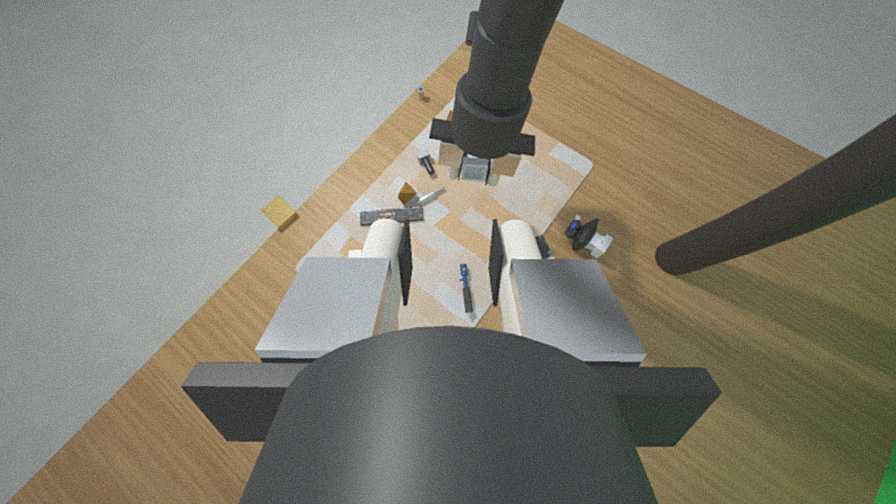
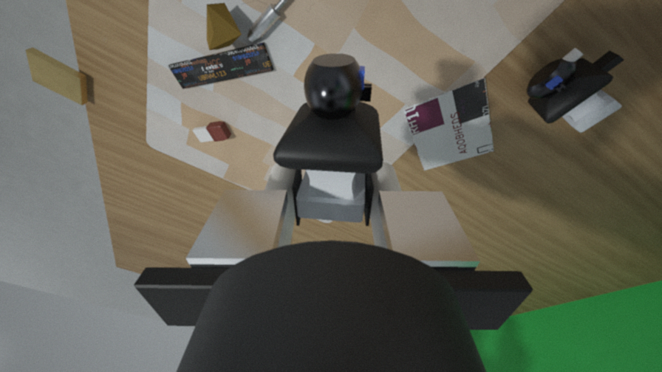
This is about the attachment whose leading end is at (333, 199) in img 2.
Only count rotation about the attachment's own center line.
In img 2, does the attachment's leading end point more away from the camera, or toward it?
away

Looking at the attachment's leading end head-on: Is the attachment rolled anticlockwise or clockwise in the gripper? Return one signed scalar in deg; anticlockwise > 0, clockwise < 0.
5.9
